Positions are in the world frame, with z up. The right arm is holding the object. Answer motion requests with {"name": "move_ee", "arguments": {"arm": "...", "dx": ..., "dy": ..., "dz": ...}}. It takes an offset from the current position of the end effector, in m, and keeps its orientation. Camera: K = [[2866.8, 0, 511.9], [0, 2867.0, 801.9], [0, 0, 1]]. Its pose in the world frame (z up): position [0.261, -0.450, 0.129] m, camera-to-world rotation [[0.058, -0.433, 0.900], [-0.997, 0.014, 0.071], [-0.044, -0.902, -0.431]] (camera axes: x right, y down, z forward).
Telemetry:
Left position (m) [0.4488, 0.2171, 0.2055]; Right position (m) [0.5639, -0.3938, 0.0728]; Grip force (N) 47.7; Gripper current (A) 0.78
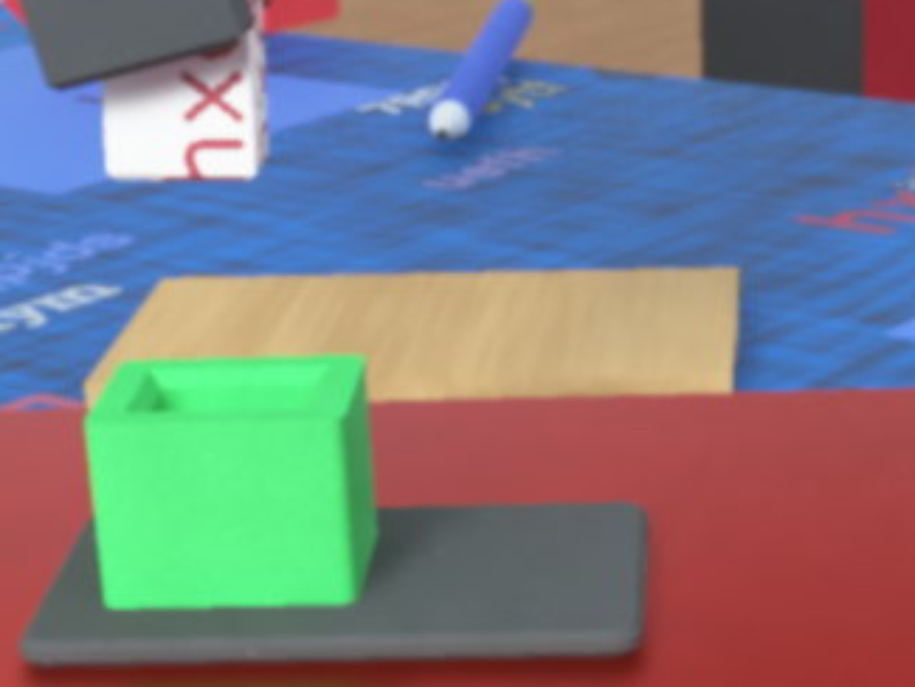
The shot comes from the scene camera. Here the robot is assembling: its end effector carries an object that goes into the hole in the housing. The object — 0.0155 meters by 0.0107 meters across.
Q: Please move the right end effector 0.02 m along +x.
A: {"name": "move_ee", "arguments": {"arm": "right", "dx": 0.0200, "dy": 0.0000, "dz": 0.0000}}
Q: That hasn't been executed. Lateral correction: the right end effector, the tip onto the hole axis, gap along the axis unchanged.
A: {"name": "move_ee", "arguments": {"arm": "right", "dx": 0.0028, "dy": -0.0016, "dz": 0.0000}}
